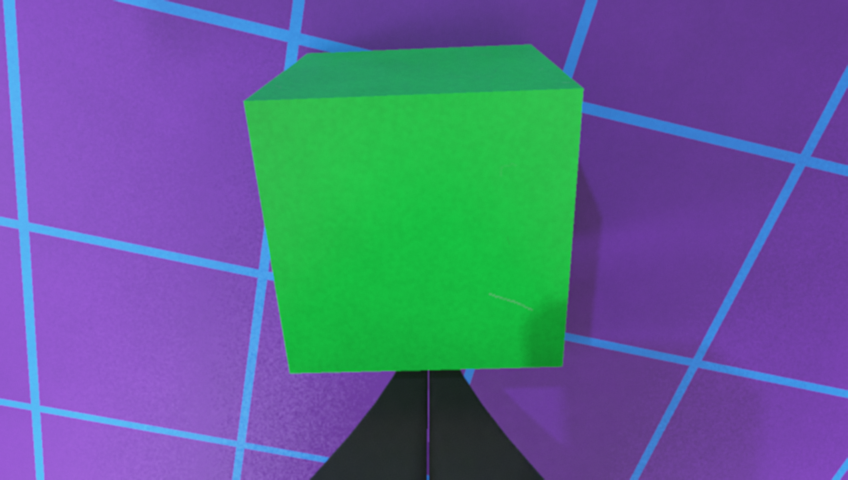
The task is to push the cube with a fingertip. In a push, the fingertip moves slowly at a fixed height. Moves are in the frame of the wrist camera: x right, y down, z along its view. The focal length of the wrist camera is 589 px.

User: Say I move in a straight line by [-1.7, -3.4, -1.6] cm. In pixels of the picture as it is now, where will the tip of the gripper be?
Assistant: [327, 178]

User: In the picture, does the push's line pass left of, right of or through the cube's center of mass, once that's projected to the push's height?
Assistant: Left of it

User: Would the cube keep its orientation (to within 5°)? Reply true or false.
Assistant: false

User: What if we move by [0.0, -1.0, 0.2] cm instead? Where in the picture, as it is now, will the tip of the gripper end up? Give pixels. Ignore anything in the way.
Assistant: [428, 310]

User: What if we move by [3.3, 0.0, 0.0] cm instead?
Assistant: [593, 359]

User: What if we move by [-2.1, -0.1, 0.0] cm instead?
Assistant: [324, 352]
